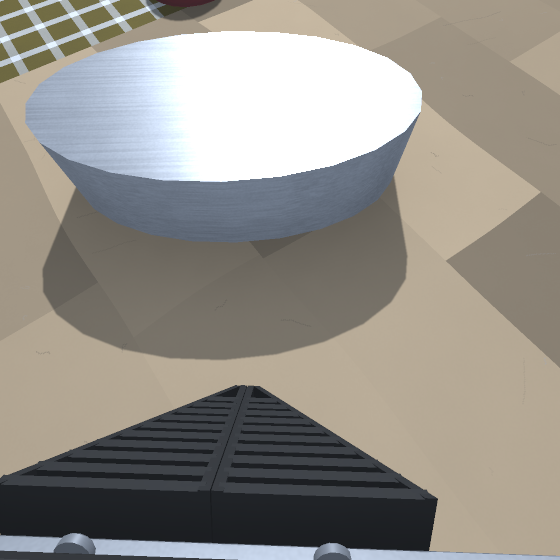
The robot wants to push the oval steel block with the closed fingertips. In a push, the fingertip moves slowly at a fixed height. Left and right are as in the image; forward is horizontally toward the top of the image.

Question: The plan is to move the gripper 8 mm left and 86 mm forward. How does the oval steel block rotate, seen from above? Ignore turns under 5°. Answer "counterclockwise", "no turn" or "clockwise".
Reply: no turn

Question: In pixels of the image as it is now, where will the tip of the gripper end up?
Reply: (234, 163)
